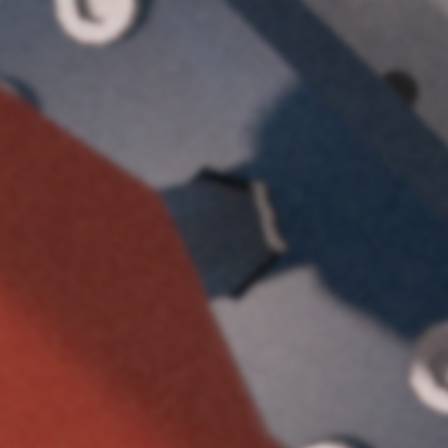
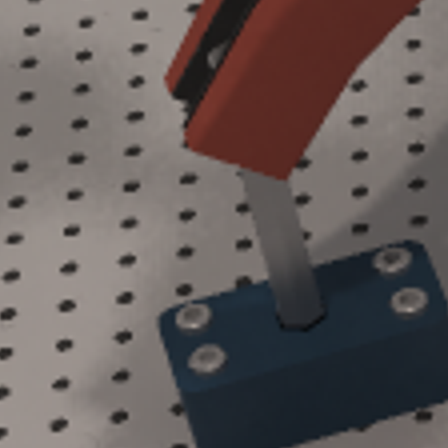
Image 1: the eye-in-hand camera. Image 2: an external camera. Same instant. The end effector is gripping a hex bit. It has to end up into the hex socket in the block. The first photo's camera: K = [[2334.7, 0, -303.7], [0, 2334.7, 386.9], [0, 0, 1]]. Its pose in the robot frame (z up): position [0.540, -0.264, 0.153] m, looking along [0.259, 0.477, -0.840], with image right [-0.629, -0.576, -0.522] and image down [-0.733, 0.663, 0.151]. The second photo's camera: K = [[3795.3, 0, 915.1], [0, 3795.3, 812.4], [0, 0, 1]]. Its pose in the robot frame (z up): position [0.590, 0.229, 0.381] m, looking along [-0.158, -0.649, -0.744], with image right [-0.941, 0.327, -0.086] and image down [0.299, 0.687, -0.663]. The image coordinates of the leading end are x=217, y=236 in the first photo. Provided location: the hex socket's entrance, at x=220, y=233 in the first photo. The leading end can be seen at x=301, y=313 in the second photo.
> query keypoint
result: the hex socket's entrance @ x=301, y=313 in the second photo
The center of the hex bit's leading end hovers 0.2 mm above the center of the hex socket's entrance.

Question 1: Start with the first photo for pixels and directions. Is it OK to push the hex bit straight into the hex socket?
Yes. It's lined up and straight, so guide it straight in.
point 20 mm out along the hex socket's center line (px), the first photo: x=97, y=269
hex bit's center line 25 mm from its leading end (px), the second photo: x=266, y=182
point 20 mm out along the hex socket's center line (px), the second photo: x=273, y=209
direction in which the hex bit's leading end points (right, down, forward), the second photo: [0.09, 0.66, 0.74]
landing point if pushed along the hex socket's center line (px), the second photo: x=301, y=314
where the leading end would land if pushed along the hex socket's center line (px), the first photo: x=218, y=236
